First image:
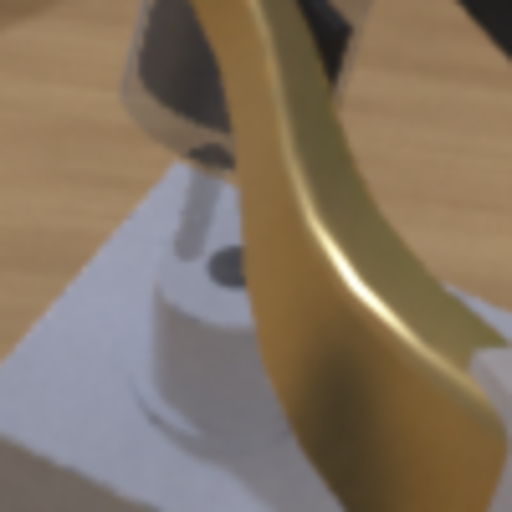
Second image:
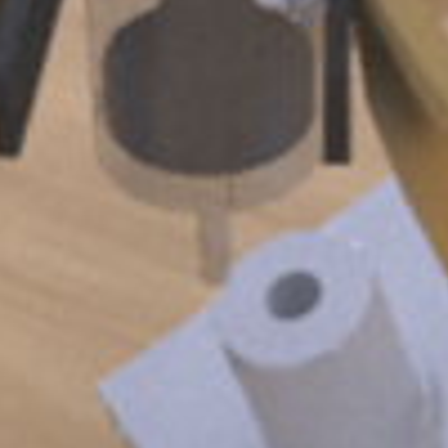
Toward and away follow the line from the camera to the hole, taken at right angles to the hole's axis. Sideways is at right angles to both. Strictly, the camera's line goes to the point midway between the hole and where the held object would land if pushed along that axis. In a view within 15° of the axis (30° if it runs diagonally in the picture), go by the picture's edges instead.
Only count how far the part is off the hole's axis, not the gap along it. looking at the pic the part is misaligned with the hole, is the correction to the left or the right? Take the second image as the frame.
to the right

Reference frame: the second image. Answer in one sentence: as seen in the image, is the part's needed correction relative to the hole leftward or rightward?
Its needed correction is rightward.

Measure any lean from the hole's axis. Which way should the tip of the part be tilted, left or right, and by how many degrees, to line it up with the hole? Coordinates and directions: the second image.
Right, 17 degrees
